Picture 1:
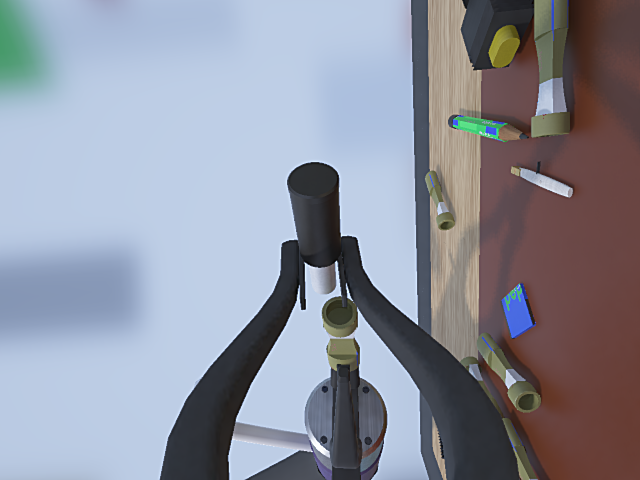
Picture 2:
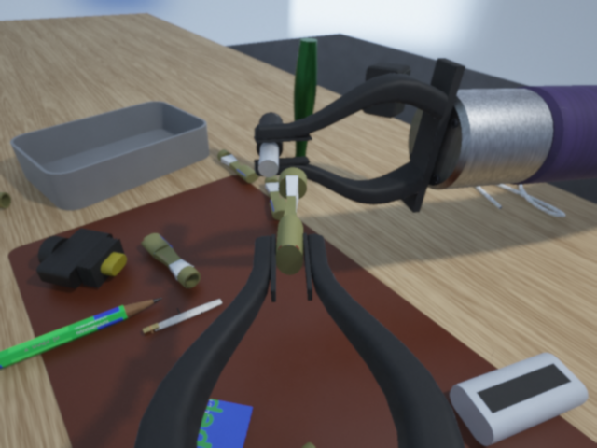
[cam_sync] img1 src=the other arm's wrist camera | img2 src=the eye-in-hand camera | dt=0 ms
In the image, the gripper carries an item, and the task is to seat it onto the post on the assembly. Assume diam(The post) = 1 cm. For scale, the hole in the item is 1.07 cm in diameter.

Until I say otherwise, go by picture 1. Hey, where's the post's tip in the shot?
[324, 284]
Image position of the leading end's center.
[339, 312]
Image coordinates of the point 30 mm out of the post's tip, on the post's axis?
[327, 317]
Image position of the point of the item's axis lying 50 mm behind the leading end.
[343, 355]
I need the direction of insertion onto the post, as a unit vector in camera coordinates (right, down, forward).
[-0.08, -0.60, -0.80]
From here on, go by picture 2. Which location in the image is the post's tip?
[268, 168]
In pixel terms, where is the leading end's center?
[292, 179]
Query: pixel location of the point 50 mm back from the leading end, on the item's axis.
[290, 243]
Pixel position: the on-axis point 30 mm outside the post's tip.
[266, 201]
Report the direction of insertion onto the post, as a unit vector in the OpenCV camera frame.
[-0.02, -0.61, 0.79]
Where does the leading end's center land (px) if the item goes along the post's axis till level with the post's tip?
[292, 178]
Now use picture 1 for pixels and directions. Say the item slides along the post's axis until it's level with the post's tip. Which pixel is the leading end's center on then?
[339, 310]
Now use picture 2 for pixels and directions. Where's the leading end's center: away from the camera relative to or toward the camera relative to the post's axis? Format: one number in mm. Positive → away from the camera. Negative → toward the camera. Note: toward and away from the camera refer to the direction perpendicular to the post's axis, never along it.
+6
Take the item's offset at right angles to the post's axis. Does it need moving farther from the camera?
No.
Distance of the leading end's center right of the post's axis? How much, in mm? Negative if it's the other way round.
+12
